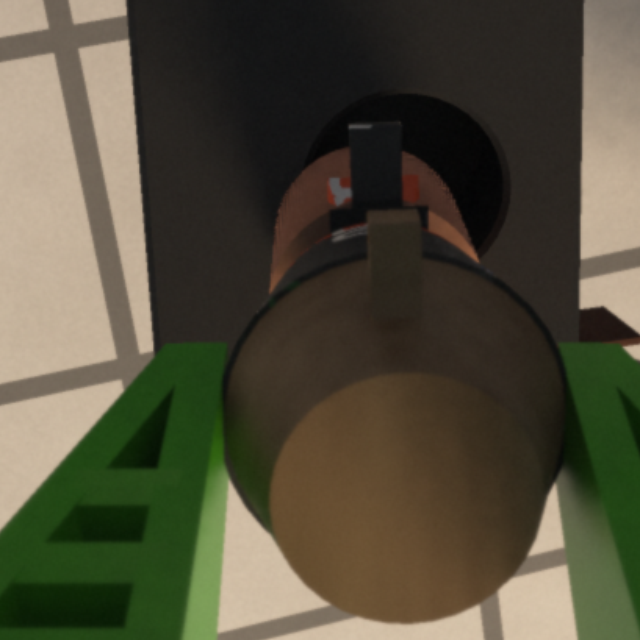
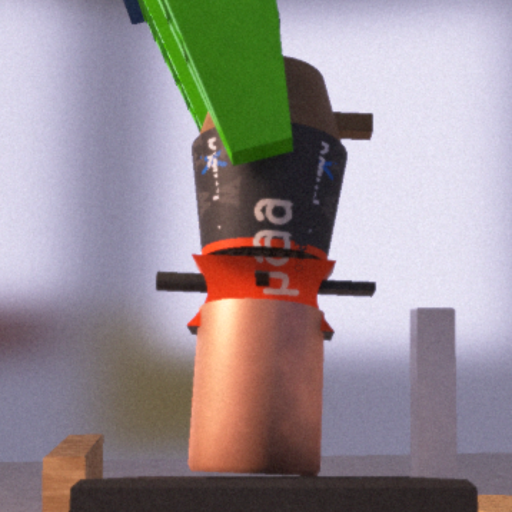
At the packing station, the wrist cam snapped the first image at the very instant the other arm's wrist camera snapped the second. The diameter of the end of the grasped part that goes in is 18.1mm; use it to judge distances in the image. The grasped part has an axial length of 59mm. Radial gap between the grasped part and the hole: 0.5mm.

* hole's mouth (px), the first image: (405, 191)
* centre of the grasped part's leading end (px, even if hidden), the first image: (367, 233)
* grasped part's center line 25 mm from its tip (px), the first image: (379, 315)
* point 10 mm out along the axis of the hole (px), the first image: (413, 222)
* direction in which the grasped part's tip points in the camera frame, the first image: [-0.02, -0.26, 0.97]
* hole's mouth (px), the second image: (283, 477)
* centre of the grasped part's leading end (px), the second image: (254, 473)
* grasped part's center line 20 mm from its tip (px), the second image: (261, 329)
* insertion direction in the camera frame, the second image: [0.00, 0.97, -0.24]
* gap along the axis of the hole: 1 mm
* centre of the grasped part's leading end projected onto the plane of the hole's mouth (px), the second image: (254, 477)
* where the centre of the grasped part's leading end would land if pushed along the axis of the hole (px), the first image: (367, 232)
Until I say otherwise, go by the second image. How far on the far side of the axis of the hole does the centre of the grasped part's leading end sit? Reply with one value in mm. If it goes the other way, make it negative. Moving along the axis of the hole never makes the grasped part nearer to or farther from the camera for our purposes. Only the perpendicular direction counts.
4
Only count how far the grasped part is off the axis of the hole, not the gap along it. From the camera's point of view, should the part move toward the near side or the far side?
Toward the near side.
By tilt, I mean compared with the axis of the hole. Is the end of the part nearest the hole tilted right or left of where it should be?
left
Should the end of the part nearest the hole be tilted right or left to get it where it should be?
right
